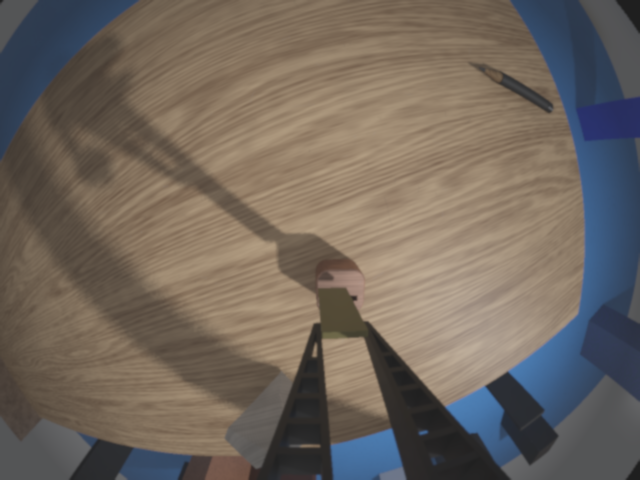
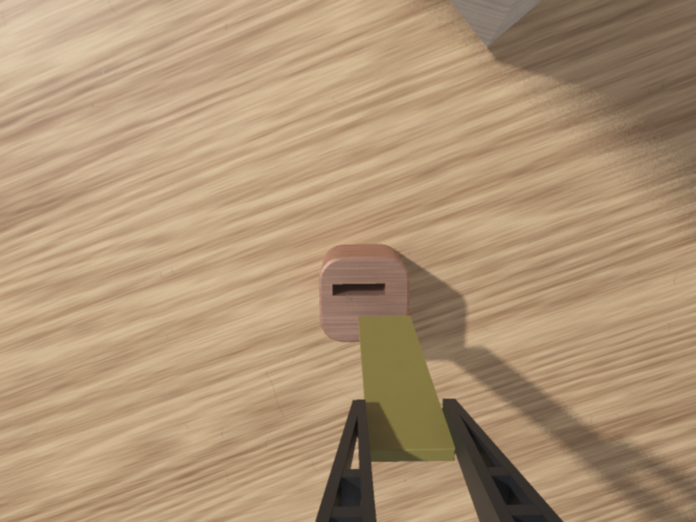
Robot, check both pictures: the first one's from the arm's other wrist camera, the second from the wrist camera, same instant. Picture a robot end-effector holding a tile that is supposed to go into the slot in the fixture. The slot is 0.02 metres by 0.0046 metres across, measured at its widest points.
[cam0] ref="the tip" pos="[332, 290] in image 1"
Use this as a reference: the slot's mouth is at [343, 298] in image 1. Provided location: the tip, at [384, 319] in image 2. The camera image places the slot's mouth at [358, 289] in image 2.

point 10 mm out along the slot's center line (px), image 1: [345, 304]
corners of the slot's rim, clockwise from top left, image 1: [329, 296], [357, 295], [357, 301], [329, 302]
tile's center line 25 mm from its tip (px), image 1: [335, 302]
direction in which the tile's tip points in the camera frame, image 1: [0.01, -0.10, 1.00]
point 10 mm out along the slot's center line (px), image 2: [359, 297]
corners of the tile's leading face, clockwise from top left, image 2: [358, 316], [410, 315], [409, 323], [358, 324]
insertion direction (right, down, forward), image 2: [0.00, -0.21, 0.98]
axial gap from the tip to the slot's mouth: 7.0 mm
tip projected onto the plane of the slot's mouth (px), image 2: [382, 313]
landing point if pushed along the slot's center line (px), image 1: [331, 286]
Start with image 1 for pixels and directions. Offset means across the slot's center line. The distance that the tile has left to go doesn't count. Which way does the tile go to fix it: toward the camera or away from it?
Away from the camera, 11.6 mm.
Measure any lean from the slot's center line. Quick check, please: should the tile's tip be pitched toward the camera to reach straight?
Yes
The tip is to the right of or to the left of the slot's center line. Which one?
left
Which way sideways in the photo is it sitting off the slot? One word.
left
